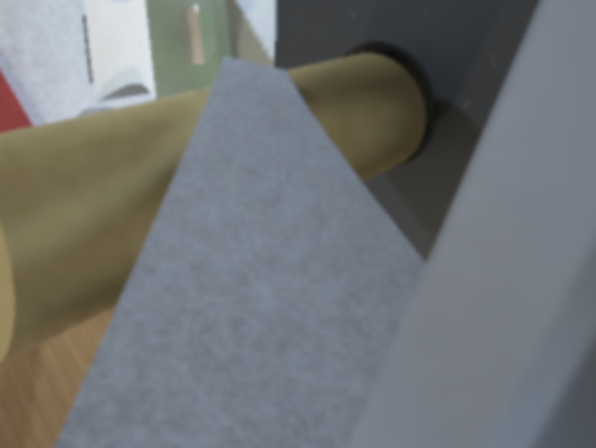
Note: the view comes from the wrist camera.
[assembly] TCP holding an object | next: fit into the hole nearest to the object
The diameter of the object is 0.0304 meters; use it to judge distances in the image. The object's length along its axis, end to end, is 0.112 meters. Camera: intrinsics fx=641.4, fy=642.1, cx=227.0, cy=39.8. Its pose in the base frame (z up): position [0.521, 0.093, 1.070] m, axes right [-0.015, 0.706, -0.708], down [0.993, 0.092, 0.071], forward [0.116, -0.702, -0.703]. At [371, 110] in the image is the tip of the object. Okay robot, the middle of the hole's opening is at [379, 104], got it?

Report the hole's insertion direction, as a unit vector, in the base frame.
[0.00, 0.00, -1.00]
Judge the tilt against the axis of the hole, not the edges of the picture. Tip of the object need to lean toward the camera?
Yes
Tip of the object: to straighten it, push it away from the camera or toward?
Toward
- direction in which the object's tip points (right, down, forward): [0.67, -0.10, 0.74]
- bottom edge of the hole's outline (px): [395, 158]
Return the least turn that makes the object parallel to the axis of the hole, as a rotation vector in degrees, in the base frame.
[3, -1, 0]
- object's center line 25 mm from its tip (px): [317, 129]
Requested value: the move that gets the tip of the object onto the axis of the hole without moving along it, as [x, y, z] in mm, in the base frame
[0.6, -4.5, 0.0]
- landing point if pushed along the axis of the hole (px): [393, 104]
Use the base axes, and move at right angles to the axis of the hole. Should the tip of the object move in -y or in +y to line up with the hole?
-y
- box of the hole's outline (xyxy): [333, 48, 431, 159]
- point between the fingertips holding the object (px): [233, 136]
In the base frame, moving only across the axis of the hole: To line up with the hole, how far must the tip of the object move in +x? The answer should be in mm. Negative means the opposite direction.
+0.6
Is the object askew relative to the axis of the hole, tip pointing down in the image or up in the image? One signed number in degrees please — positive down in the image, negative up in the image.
-2.3
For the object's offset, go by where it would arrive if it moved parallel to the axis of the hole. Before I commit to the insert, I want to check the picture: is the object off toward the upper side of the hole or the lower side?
It's off toward the lower side in the picture.
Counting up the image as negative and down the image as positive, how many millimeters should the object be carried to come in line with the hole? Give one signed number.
-1.2 mm
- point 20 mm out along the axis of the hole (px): [337, 114]
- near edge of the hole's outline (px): [428, 90]
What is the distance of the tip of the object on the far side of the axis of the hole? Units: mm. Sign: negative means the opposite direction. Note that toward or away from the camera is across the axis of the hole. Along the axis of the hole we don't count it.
-4.4
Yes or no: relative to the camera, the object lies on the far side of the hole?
No
